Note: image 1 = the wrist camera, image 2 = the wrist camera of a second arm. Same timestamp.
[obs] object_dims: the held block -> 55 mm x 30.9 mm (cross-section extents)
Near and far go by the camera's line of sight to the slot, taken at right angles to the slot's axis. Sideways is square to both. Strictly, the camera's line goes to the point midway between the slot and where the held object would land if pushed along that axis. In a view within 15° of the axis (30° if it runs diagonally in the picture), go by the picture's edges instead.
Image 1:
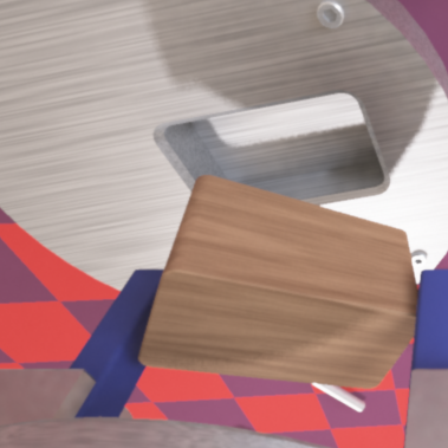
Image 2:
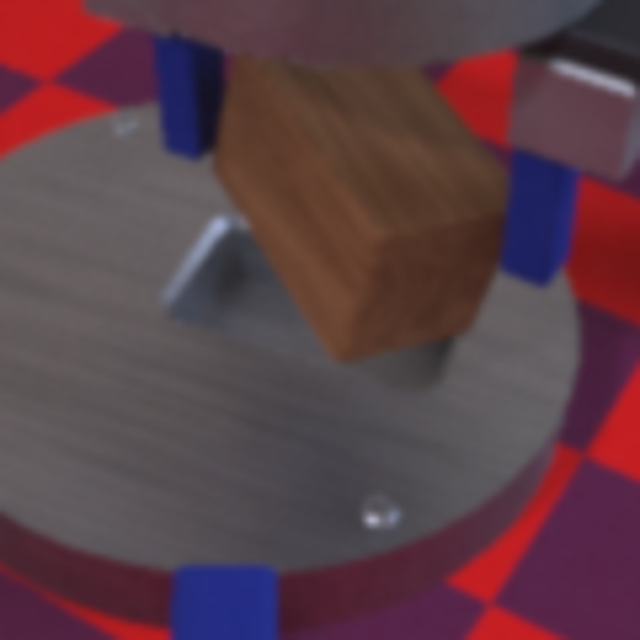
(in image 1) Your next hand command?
Tilt the held block's rear end 8° left and 6° away from the camera, pivoting on its leading end. Turn it 41° counterclockwise, as seen from its rear end. Move the held block 12.0 mm left and 5.2 mm towards the camera. Then guide it straight in.
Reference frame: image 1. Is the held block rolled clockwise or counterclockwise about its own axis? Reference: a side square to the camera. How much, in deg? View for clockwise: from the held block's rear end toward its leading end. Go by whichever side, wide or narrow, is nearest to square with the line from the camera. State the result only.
15° clockwise
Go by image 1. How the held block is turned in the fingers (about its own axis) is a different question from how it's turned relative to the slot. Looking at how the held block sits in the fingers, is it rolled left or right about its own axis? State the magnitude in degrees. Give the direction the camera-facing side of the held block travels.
31° right
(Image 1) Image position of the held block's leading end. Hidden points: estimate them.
(296, 245)
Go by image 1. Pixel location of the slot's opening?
(278, 162)
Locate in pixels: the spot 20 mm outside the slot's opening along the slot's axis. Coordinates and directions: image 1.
(260, 205)
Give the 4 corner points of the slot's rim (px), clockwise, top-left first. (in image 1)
(154, 131), (352, 94), (387, 188), (216, 218)
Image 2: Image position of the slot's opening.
(321, 297)
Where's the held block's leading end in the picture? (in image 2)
(338, 243)
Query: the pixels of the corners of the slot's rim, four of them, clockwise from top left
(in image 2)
(227, 215), (474, 288), (426, 391), (162, 308)
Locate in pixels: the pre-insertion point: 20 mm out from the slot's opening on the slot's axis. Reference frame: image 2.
(326, 223)
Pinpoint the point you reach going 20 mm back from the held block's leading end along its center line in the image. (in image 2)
(362, 165)
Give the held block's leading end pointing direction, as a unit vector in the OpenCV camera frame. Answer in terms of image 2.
[-0.18, 0.61, 0.77]
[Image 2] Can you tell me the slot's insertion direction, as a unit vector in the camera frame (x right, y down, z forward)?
[-0.03, 0.67, 0.74]
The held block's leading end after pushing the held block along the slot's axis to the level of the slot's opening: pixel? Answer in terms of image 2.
(330, 340)
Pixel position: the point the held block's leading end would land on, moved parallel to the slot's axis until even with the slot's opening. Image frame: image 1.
(313, 187)
